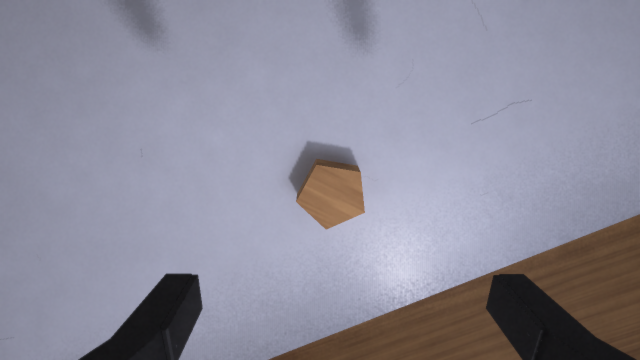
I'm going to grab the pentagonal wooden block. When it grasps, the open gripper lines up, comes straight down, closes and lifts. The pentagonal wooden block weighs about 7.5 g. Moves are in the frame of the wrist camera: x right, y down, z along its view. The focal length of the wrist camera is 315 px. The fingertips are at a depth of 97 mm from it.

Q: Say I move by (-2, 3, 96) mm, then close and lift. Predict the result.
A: The fingers miss it, and close on air.

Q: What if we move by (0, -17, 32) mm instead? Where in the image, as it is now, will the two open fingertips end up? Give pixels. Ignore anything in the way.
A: (230, 221) and (446, 222)

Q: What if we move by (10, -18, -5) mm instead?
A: (227, 236) and (530, 237)
